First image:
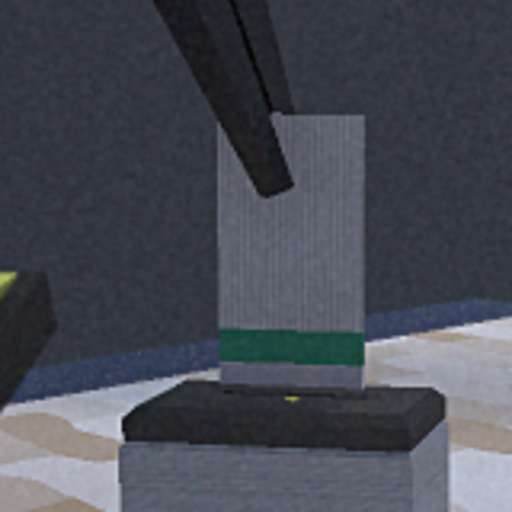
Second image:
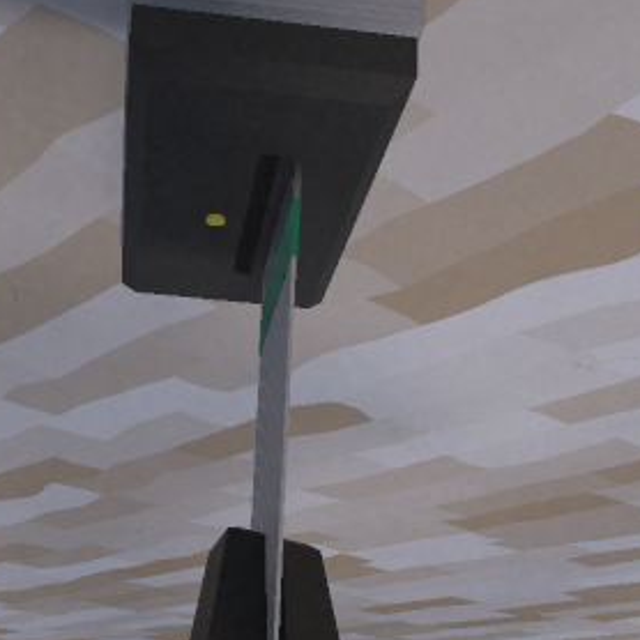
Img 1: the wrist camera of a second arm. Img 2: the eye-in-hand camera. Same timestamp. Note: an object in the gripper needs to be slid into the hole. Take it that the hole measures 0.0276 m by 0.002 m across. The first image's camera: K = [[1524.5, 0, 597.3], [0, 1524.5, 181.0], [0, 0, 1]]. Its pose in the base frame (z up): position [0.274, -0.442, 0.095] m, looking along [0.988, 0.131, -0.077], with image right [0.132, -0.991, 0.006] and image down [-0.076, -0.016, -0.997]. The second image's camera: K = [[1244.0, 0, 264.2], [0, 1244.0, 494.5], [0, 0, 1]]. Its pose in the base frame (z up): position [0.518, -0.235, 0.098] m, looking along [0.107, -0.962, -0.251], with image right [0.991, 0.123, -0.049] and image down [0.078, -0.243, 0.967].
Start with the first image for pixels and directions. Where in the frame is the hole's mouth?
[300, 394]

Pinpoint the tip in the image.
[291, 385]

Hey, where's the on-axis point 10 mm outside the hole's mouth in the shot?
[299, 338]

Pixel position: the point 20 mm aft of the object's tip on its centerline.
[290, 273]

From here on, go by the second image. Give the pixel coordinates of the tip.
[280, 222]

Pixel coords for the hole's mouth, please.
[254, 222]

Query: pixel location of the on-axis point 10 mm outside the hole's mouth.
[249, 309]

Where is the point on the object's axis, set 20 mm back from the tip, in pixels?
[271, 403]

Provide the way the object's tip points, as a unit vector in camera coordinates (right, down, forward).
[0.05, -0.97, 0.25]

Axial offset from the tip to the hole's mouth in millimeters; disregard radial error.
1 mm

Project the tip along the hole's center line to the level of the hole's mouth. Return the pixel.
[281, 214]

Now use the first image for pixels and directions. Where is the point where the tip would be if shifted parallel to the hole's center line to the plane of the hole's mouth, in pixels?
[291, 391]

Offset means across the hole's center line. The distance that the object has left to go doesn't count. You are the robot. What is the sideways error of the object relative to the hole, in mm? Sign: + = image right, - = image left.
-1 mm

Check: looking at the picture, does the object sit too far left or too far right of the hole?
Too far left

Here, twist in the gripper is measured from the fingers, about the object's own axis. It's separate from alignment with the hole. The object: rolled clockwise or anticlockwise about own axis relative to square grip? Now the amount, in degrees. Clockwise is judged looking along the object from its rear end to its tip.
16 deg anticlockwise

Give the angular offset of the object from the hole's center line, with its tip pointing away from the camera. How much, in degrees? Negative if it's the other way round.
0

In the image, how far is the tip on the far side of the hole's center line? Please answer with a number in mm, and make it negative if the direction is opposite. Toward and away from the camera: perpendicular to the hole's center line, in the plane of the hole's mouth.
3

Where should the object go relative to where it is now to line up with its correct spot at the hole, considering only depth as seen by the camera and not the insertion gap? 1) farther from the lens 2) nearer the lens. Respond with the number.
2
